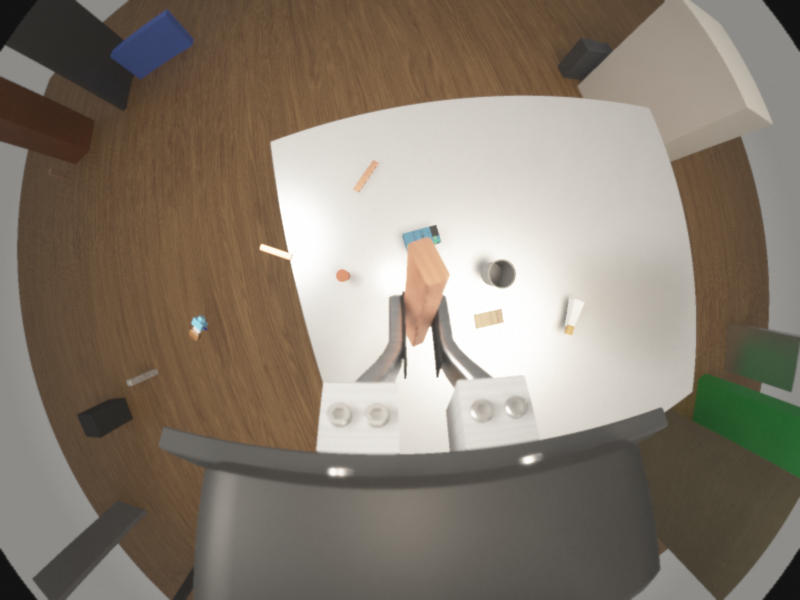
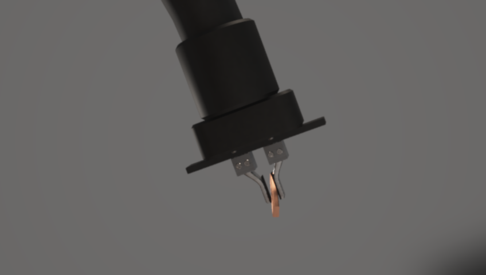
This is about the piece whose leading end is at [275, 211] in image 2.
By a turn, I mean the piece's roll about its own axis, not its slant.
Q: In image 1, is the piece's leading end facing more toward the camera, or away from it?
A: away

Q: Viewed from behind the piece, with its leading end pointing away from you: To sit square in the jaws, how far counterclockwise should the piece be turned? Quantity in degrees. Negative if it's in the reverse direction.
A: -22.2

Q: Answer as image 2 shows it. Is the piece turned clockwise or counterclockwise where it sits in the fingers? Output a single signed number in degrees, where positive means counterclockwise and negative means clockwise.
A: -22.2

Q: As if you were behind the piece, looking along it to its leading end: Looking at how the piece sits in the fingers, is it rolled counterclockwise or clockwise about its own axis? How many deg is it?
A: 22.2 degrees counterclockwise
